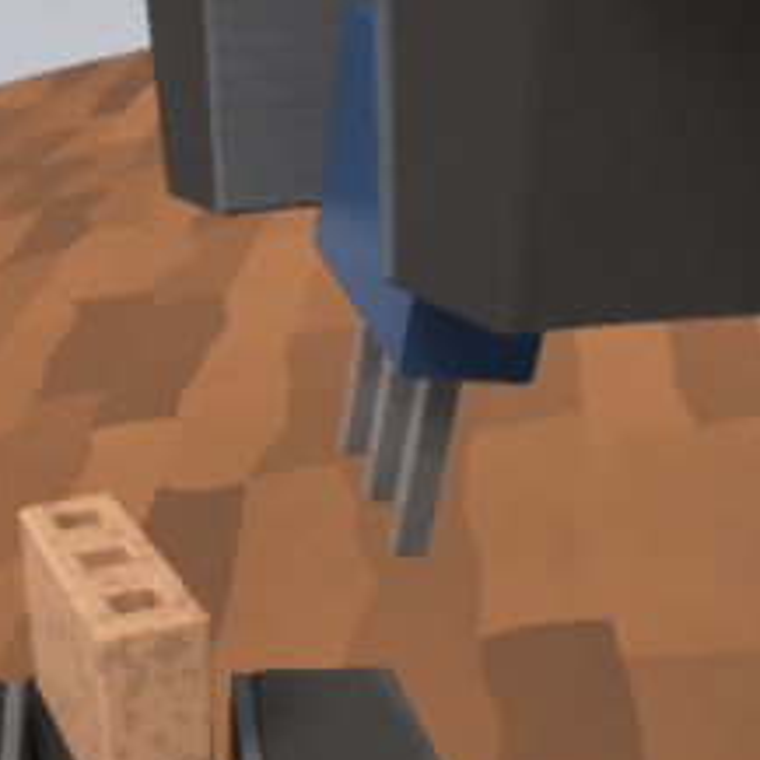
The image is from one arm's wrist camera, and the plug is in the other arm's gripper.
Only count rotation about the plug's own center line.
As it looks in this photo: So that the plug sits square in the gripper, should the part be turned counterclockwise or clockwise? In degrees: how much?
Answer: Counterclockwise, 10°

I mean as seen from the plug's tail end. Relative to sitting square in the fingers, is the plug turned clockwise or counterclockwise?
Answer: Clockwise
